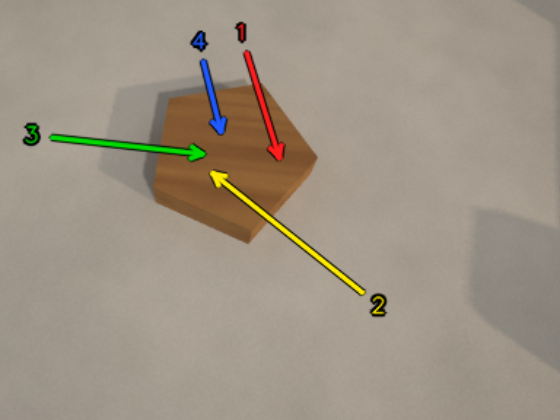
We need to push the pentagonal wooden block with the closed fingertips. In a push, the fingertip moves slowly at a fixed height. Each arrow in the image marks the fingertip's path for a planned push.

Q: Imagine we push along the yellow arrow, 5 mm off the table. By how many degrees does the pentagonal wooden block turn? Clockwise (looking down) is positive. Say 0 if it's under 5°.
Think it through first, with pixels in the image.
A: The push goes from (362, 292) to (213, 173).
In the image, it goes mostly left.
The center of mass is at (229, 156).
The push's line passes below the center of mass.
Pushing left, below the center of mass, turns it clockwise.
Answer: 29
